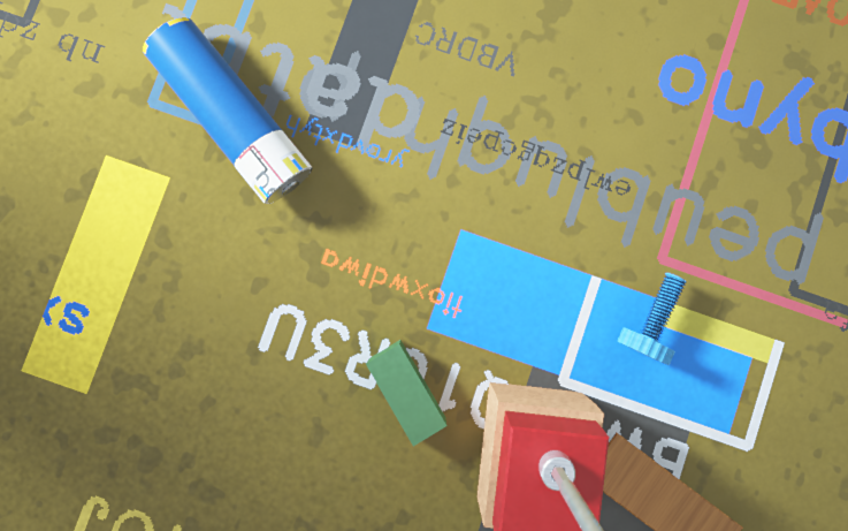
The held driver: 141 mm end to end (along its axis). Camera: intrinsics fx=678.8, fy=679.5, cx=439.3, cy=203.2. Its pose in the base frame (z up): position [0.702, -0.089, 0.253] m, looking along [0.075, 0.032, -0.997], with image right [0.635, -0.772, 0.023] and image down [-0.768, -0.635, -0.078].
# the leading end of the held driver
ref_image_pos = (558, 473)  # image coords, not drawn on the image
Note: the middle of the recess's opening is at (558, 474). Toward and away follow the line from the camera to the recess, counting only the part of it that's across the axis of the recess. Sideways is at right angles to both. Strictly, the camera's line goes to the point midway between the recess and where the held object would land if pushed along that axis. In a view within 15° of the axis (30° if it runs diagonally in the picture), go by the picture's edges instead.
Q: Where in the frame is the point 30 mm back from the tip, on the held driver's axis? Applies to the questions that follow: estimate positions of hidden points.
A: (587, 521)
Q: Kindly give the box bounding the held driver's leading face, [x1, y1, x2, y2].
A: [551, 466, 565, 479]
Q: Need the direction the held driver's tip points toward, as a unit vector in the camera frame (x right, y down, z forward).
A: [-0.05, 0.03, 1.00]
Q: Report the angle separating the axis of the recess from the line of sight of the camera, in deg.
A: 23°
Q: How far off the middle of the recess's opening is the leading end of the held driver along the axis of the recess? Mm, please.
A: 8 mm
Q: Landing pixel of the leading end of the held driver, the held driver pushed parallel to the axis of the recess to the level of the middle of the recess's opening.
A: (552, 461)
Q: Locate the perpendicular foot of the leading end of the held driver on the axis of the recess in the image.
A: (564, 486)
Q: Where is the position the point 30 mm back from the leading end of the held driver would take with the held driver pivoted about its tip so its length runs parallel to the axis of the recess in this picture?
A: (582, 523)
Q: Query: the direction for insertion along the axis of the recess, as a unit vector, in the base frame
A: [0.06, 0.04, -1.00]
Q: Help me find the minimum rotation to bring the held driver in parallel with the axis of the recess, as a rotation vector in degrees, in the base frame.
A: [-1, -2, 0]
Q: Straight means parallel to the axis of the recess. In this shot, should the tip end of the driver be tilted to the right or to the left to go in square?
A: It should be tilted to the right.
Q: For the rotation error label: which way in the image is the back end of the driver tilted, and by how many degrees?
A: Right, 2°
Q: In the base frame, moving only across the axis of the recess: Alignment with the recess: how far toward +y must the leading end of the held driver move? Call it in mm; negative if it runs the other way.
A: -4
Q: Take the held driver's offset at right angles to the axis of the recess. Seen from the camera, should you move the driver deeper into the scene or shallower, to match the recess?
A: Deeper
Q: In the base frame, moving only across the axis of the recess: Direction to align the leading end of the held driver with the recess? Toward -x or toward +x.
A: -x
